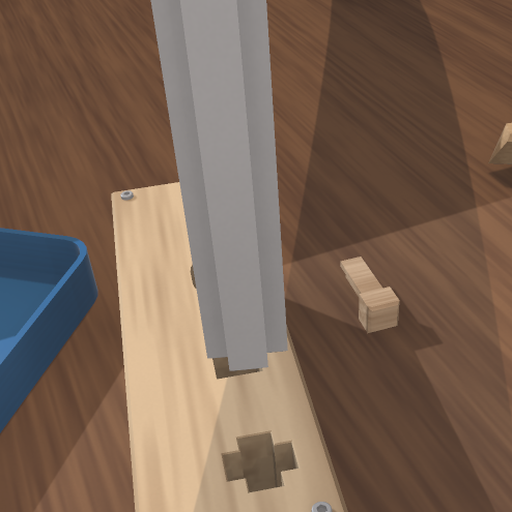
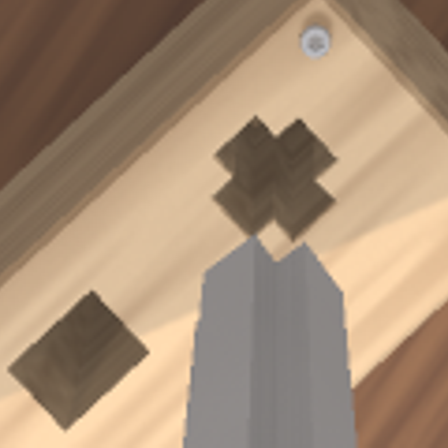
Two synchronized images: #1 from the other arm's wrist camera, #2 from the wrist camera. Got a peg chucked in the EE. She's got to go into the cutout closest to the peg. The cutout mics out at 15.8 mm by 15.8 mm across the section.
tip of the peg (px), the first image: (246, 345)
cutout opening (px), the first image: (260, 460)
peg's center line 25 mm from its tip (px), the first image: (235, 237)
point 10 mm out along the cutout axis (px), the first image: (256, 430)
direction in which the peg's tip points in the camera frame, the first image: [0.07, 0.73, 0.67]
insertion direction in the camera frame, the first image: [0.07, 0.73, 0.67]
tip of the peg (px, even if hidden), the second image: (269, 303)
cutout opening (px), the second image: (274, 178)
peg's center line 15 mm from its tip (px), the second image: (268, 374)
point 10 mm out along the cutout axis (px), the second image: (274, 209)
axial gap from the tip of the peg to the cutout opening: 3.4 cm
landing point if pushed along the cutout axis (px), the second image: (270, 182)
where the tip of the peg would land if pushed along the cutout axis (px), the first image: (259, 457)
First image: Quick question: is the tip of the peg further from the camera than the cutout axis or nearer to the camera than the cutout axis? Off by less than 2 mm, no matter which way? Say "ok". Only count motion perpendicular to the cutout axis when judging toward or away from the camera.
ok
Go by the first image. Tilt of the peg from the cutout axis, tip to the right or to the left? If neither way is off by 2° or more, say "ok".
ok
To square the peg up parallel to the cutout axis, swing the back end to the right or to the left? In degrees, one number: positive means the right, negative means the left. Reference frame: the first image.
0
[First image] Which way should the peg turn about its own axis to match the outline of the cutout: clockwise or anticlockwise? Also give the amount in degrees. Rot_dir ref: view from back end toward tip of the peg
anticlockwise, 6°
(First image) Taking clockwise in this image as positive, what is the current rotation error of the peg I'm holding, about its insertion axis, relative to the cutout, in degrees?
+6°
